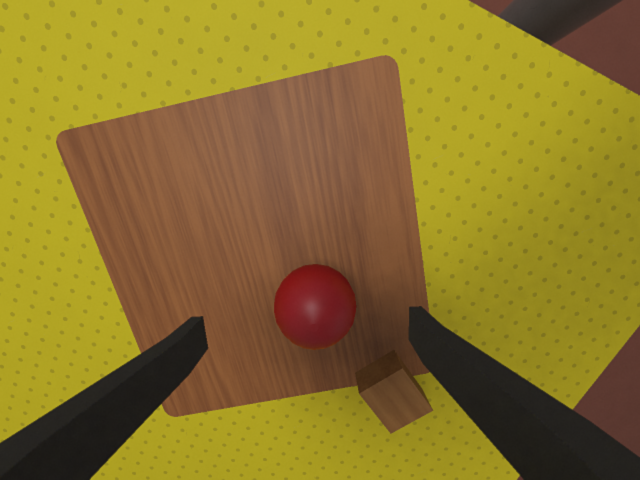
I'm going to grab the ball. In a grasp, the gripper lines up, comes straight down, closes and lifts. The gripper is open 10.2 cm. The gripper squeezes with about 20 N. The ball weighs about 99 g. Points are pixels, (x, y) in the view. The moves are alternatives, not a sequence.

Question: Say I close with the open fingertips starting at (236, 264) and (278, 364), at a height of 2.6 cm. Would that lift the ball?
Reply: No.

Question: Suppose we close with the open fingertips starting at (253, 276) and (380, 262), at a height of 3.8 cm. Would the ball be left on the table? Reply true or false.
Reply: true

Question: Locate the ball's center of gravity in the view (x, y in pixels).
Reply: (315, 304)

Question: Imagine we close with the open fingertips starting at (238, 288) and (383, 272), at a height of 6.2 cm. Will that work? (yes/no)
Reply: no

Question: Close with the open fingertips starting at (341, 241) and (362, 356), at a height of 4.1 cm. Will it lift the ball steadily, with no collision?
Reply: No.

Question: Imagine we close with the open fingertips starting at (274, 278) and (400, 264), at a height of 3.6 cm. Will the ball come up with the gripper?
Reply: No

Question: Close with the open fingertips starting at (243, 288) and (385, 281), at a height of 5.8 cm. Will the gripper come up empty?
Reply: Yes.

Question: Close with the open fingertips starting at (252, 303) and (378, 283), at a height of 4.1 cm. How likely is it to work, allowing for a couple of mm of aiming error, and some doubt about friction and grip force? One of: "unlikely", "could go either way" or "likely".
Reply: likely
